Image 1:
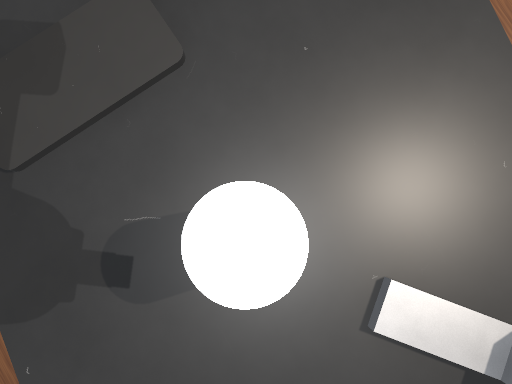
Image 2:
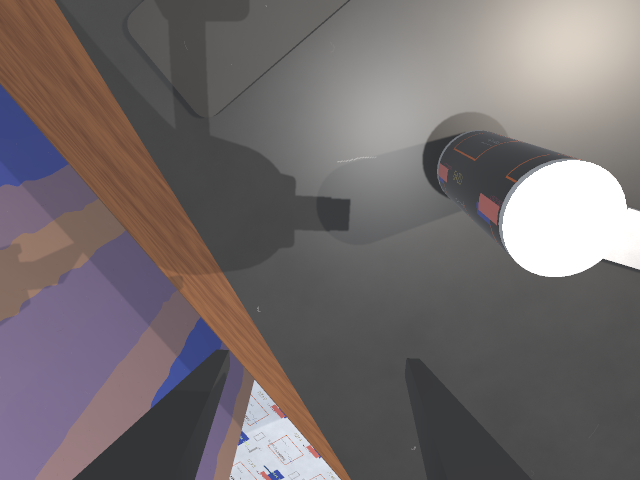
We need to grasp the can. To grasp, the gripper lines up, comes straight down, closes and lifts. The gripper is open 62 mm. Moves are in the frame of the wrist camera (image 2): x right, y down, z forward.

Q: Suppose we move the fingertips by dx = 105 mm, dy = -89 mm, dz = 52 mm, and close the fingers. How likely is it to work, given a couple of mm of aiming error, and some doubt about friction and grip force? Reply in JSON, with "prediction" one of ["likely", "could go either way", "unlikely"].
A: {"prediction": "unlikely"}

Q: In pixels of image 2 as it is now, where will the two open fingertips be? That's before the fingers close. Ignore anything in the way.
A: (478, 138) and (612, 143)

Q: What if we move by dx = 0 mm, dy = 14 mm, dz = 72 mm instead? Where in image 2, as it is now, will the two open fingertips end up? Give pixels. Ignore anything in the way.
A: (257, 349) and (379, 355)

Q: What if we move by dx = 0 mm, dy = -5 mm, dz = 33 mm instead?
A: (244, 325) and (391, 332)

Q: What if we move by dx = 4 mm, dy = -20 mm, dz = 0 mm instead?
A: (239, 301) and (415, 309)
